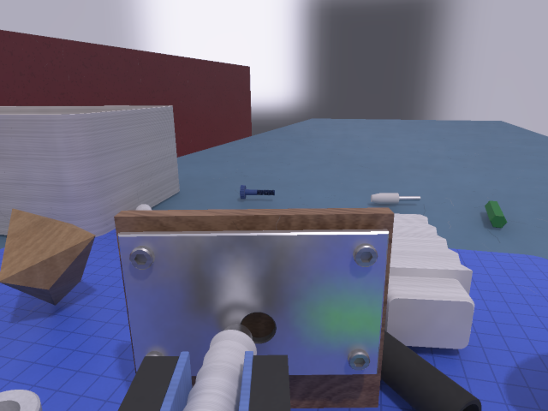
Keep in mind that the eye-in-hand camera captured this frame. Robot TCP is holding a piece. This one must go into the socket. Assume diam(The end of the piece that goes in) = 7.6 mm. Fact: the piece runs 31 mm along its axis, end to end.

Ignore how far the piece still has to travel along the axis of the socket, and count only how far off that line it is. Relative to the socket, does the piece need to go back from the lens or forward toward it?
Forward toward the lens, 3 mm.
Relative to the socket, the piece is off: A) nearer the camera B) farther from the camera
B
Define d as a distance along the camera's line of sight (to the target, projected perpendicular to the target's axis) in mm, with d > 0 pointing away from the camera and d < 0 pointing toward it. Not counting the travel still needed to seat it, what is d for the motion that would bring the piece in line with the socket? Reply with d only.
-3
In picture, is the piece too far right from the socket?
No
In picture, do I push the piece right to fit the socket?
Yes
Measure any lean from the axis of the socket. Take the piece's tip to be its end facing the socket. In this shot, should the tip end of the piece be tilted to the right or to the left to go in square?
It should be tilted to the left.
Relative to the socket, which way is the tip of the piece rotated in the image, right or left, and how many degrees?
Right, 6.0 degrees
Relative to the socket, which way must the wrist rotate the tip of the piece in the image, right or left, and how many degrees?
Left, 6.0 degrees
